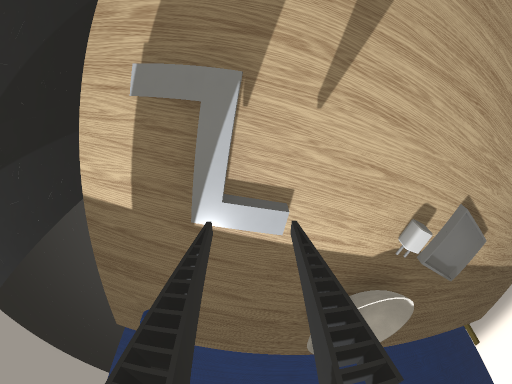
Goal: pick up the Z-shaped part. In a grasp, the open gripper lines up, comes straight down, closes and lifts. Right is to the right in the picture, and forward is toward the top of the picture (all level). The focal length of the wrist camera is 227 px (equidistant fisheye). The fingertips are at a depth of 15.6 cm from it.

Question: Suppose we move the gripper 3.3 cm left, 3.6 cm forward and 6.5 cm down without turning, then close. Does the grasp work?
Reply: Yes

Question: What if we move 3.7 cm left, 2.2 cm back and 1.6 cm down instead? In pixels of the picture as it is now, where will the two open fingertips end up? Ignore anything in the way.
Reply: (175, 237) and (240, 238)

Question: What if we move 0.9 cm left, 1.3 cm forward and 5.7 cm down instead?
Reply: (210, 178) and (271, 177)

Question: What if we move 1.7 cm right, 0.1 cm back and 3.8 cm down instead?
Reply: (238, 202) and (303, 201)

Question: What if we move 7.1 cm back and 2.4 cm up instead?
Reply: (219, 313) and (286, 312)
